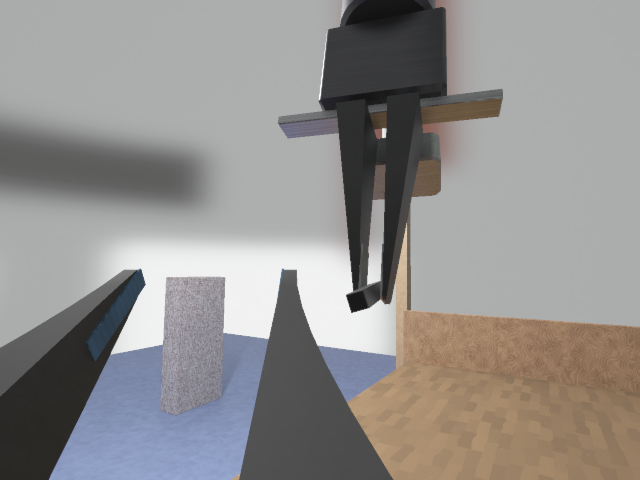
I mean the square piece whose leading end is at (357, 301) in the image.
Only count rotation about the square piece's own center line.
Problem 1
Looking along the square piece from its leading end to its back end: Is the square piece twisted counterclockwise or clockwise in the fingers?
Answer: Counterclockwise
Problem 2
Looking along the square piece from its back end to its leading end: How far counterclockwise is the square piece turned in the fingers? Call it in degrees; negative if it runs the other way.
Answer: -17.7
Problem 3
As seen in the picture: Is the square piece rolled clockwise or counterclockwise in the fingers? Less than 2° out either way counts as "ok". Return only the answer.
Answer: Counterclockwise
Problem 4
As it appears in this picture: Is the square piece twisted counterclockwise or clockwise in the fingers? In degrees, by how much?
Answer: 17.7° counterclockwise
